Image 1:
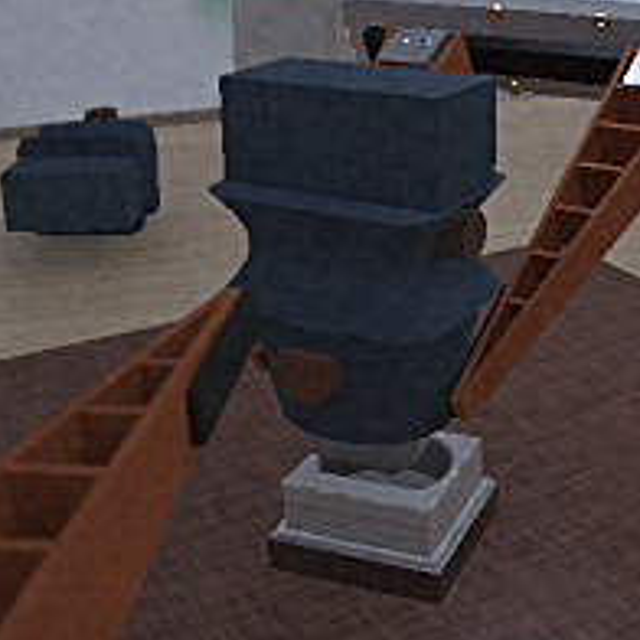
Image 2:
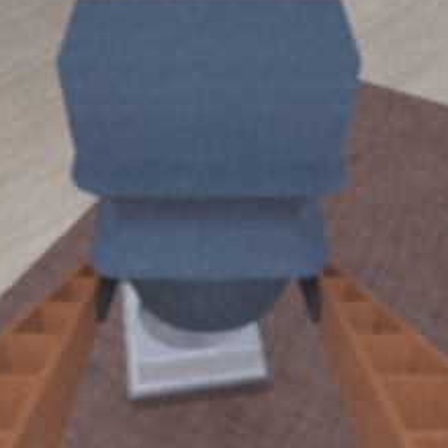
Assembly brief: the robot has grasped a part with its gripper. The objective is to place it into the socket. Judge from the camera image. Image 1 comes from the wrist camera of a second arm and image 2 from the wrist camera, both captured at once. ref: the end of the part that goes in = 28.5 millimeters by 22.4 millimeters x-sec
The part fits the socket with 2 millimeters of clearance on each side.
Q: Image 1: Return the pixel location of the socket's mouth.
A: [384, 459]
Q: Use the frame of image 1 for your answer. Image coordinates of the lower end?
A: [367, 450]
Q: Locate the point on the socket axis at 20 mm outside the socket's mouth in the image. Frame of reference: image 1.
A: [381, 385]
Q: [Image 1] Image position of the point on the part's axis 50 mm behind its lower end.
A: [360, 259]
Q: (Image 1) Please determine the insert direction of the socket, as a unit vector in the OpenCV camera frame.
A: [-0.01, 0.94, 0.35]
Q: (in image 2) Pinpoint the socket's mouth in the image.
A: [190, 302]
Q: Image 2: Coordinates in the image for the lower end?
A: [208, 306]
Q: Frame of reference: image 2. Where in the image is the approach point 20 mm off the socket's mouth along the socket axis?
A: [189, 261]
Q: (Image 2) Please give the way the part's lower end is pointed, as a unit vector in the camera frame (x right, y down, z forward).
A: [0.00, 0.68, 0.73]
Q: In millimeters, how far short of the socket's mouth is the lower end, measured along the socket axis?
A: 0 mm
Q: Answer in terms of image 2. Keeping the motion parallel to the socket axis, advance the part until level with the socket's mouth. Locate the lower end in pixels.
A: [208, 306]
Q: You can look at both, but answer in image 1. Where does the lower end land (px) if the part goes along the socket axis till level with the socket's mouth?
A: [367, 451]
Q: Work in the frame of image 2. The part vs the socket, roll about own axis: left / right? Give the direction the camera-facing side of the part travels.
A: left
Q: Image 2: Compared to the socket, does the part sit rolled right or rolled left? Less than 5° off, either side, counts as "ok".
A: left
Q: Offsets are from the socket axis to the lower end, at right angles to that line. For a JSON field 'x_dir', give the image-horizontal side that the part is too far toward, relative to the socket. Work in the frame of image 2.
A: right
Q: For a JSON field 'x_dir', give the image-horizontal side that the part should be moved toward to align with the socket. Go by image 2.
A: left
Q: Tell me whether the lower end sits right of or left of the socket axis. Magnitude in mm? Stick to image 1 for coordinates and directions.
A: left, 4 mm
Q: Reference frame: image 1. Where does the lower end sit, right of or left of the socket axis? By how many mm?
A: left, 4 mm
